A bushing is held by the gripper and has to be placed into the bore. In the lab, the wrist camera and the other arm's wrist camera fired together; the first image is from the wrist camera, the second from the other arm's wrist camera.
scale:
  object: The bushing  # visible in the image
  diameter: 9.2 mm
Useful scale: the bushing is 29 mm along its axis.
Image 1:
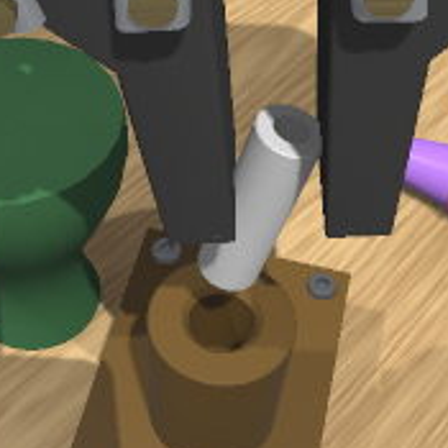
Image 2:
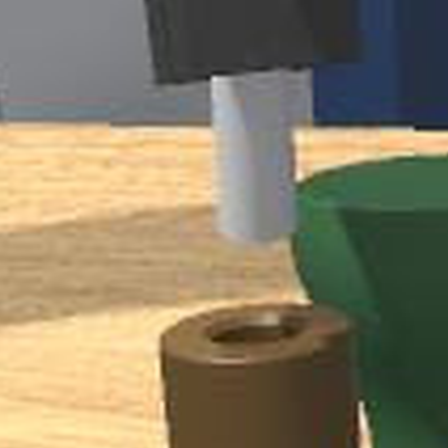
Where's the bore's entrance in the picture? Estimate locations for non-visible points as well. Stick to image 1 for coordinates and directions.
(222, 318)

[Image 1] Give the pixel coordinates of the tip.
(228, 264)

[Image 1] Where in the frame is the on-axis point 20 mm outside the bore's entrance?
(232, 240)

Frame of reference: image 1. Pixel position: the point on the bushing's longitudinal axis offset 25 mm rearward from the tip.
(281, 150)

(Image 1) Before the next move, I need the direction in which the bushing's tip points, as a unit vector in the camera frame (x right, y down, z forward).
[-0.35, 0.63, 0.69]

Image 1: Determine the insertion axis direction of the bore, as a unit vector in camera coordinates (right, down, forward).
[-0.16, 0.65, 0.74]

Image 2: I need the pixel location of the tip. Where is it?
(258, 227)

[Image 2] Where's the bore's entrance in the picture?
(255, 329)

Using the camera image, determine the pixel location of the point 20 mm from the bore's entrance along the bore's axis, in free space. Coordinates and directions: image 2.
(241, 165)

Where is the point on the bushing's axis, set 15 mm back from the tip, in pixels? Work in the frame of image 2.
(253, 107)

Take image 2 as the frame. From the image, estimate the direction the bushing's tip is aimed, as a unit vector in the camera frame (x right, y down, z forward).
[0.02, 0.91, 0.41]

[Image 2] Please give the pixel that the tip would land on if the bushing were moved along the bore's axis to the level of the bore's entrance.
(266, 327)

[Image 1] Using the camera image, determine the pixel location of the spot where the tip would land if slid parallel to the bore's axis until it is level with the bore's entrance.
(222, 310)

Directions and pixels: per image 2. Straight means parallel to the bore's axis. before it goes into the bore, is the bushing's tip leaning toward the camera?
no
